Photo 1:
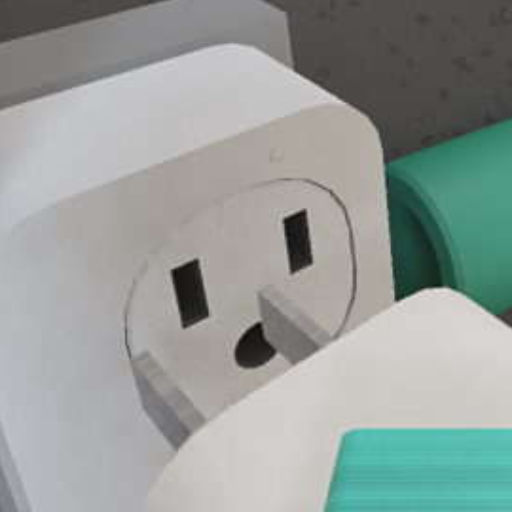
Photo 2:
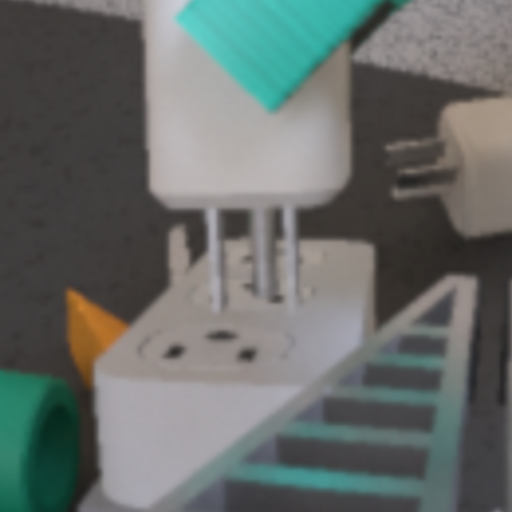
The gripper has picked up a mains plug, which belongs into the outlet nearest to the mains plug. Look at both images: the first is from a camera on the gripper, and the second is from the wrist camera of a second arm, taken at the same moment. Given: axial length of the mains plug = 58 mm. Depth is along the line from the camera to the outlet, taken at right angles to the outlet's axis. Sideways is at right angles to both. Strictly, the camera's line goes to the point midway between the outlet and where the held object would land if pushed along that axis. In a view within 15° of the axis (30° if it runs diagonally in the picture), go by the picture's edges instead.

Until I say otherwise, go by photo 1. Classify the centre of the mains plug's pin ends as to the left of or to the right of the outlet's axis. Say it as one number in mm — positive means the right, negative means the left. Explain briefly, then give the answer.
Tip at (215,381), outlet at (253,303)
Gap along the axis ≈ 7.8 mm
Pushed straight in, it lands at (181,340)
Its miss has a component of 77.4 px to the left
Scale that way ≈ 10.18 px/mm
Offset = 77.4 / 10.18 = 7.6 mm
Final answer: -7.6
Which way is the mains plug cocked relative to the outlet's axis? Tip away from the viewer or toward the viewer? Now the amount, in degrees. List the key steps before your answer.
Tip at (215,381)
10 mm back along its center line: (268,439)
If it were straight, that would be at (264,441)
The difference has a component of 1.7 px away from the viewer
At about 7.01 px/mm, that's 1.7 / 7.01 = 0.2 mm
Its back end leans asin(0.2 / 10) = 1° that way, so its tip points toward the viewer
Final answer: Toward, 1°
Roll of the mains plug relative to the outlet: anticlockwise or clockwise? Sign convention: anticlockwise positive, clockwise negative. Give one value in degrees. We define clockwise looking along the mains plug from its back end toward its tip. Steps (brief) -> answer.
Across its tip, its midline runs from (145,422) to (277,343)
Matched to the outlet, that would run from (145,422) to (277,343)
So it's rolled about 0°
Final answer: 0
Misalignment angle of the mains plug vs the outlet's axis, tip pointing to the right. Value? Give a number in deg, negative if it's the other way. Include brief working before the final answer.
Tip at (215,381)
10 mm back along its center line: (268,439)
If it were straight, that would be at (264,441)
The difference has a component of 4.5 px to the right
At about 12.27 px/mm, that's 4.5 / 12.27 = 0.4 mm
Its back end leans asin(0.4 / 10) = 2° that way, so its tip points to the left
Final answer: -2
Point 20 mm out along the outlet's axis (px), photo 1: (353,406)
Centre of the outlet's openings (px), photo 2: (216,344)
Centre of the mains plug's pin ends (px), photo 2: (261,303)
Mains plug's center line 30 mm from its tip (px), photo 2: (254,131)
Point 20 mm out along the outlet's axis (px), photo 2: (214,233)
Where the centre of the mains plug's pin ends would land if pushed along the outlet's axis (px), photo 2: (262,346)
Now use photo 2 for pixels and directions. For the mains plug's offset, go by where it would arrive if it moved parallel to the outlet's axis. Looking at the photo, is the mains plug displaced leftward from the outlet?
No
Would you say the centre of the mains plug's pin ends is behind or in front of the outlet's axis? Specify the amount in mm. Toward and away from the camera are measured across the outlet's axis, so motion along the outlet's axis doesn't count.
In front, 1.4 mm
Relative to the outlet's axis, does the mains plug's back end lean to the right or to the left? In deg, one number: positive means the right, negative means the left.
-2
